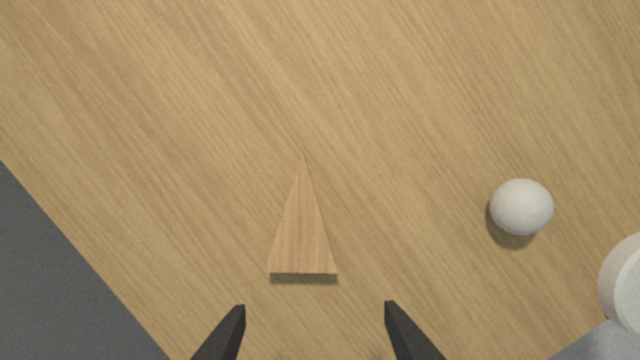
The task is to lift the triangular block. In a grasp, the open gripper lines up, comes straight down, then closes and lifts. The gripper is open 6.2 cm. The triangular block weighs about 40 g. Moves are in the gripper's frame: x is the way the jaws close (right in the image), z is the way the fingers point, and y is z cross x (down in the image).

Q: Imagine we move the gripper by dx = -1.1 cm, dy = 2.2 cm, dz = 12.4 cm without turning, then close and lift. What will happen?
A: It's held firmly, and lifts cleanly.

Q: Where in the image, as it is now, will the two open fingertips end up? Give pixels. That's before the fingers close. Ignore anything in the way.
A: (260, 262) and (338, 260)

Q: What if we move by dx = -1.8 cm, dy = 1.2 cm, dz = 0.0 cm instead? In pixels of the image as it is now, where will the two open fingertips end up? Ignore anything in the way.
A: (207, 341) and (344, 337)

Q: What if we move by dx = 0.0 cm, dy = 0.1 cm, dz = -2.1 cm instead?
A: (236, 342) and (394, 338)

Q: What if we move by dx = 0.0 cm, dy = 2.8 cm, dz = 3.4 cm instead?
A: (259, 331) and (371, 327)
